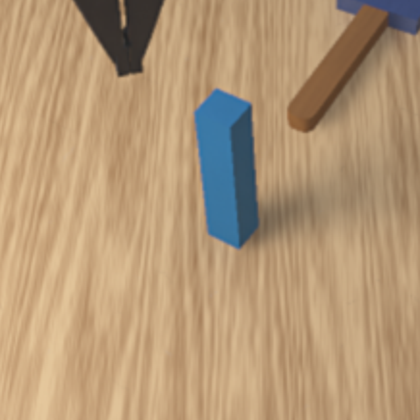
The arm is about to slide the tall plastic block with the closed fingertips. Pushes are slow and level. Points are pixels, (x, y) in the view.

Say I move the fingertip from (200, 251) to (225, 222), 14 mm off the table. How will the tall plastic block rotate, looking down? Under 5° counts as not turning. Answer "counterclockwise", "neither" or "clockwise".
neither
